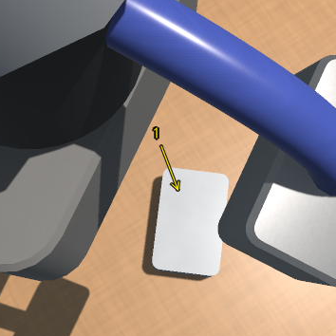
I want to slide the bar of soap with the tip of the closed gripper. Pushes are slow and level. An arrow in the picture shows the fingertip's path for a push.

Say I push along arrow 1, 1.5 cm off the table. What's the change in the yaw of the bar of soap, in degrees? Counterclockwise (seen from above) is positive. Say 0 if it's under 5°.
0
